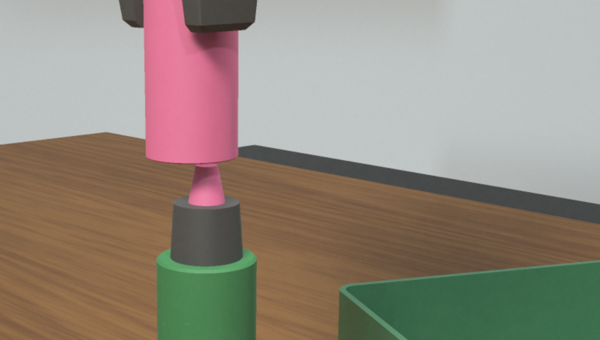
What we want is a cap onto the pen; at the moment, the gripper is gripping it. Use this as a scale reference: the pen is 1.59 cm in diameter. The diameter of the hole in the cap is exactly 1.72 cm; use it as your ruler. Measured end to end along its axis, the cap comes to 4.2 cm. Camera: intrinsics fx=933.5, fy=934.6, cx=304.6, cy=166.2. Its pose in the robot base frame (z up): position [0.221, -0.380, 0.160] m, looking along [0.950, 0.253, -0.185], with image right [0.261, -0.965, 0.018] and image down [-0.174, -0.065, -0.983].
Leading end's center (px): (192, 156)
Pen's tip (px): (206, 165)
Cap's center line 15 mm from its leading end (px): (191, 86)
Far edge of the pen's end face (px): (206, 163)
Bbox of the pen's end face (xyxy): [195, 163, 217, 167]
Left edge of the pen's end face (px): (195, 165)
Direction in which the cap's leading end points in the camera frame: [-0.02, 0.98, 0.18]

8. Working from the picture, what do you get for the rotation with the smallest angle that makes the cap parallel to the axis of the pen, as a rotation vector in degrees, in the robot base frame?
[0, 0, 0]

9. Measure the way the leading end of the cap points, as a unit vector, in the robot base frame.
[0.00, 0.00, -1.00]

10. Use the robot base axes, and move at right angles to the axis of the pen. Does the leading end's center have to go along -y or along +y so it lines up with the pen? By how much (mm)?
3.2 mm -y

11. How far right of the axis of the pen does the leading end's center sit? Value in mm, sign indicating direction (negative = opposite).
-3.1

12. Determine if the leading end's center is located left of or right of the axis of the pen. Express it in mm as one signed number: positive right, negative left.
-3.1

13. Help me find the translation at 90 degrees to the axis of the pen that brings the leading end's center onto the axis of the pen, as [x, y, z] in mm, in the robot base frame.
[0.3, -3.2, 0.0]

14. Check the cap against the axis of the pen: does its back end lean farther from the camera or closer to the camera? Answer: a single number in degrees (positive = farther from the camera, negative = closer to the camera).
0.2
